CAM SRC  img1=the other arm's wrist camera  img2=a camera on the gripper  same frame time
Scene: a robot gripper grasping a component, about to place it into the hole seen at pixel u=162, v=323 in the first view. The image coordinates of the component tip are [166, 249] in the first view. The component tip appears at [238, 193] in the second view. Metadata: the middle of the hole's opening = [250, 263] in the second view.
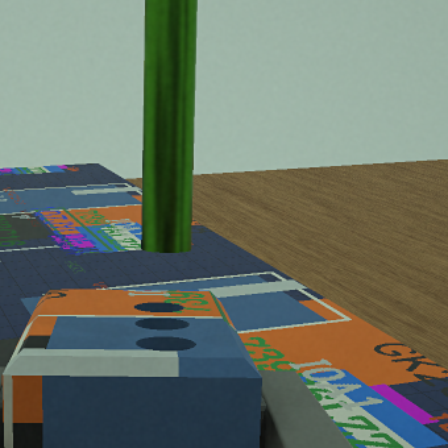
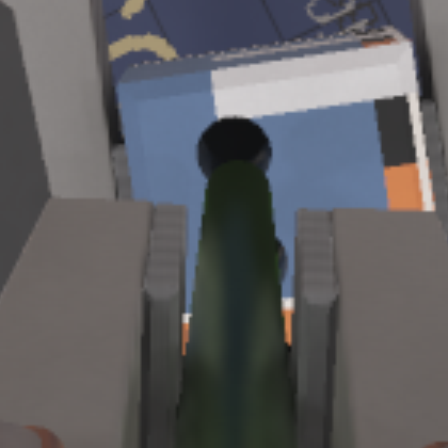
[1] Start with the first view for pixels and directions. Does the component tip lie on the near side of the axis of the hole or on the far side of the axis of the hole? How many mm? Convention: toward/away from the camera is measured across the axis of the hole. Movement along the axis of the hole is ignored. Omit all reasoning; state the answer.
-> near side, 9.1 mm
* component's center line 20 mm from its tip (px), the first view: [169, 90]
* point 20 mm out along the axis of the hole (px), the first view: [164, 181]
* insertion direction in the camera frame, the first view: [-0.01, 0.98, 0.18]
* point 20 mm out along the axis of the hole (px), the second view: [251, 298]
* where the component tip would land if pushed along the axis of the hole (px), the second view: [238, 177]
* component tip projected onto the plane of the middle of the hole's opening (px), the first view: [164, 338]
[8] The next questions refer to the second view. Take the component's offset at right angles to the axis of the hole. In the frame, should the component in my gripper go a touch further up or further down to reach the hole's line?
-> down
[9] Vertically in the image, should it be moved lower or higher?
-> Lower
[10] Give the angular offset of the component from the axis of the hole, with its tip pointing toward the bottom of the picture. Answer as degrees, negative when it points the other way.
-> 0
